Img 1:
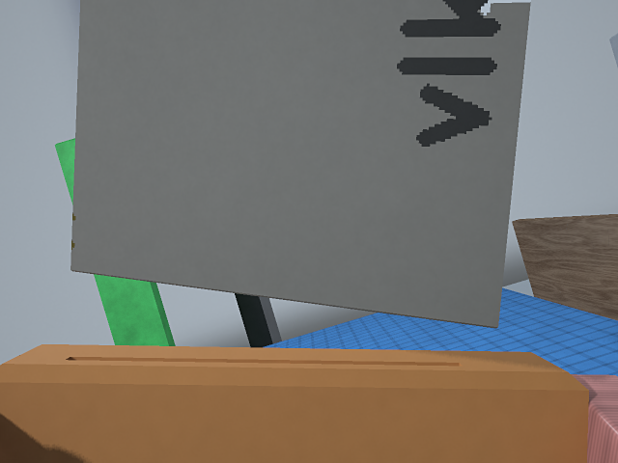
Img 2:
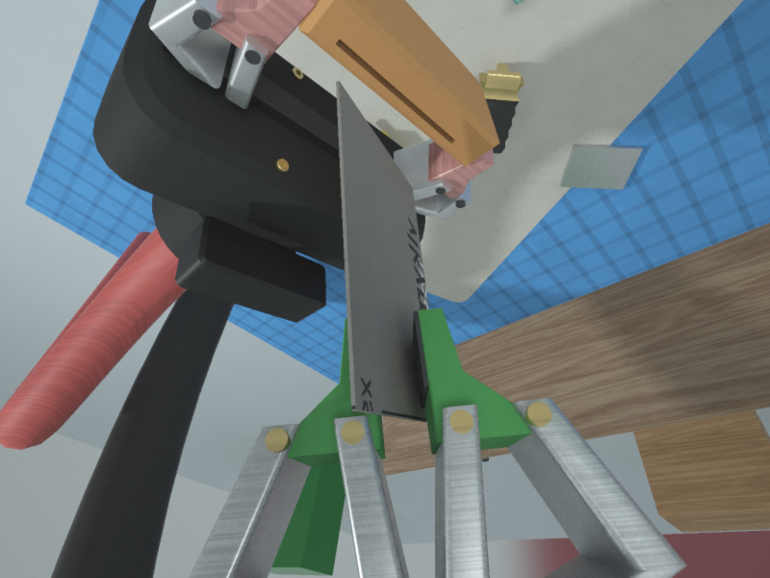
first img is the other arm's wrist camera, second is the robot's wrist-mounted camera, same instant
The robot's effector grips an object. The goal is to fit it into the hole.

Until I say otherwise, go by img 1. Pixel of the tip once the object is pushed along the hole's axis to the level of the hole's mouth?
(258, 384)

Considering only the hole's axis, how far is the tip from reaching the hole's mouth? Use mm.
11 mm

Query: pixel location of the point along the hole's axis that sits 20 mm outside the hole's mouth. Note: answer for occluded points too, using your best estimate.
(269, 218)

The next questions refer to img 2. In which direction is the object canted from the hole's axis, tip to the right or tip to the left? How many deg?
2° right

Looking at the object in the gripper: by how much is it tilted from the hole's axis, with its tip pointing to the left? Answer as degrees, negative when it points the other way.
-2

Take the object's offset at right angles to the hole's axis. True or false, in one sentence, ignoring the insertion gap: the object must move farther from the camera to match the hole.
False, it must not move farther from the camera.

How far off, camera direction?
6 mm too far from the camera.

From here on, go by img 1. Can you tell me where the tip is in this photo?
(260, 296)

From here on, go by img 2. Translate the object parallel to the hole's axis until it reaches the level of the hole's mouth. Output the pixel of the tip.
(377, 121)

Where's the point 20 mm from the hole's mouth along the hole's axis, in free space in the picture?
(411, 142)

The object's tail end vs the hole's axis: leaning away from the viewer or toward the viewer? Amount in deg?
4° away

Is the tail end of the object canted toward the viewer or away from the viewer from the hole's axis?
away

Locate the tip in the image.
(380, 143)

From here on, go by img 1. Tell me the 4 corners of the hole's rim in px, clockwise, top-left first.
(68, 360), (73, 356), (455, 362), (459, 365)

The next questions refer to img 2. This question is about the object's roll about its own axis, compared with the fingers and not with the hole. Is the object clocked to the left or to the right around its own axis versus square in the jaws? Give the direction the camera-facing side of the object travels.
left

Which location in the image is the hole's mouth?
(403, 98)

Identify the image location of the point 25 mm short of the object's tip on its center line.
(387, 207)

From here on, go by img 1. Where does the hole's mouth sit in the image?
(266, 361)

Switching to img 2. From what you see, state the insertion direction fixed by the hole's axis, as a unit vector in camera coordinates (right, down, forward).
[-0.09, -0.88, 0.47]

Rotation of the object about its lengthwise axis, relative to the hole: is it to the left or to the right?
right

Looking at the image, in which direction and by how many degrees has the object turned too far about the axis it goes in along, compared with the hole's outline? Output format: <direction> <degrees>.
clockwise 19

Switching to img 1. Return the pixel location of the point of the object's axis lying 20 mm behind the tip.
(271, 127)

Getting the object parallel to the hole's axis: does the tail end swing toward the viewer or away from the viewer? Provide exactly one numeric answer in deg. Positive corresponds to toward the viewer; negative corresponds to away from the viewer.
-4

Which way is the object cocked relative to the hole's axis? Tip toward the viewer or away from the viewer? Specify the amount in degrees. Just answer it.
4° away
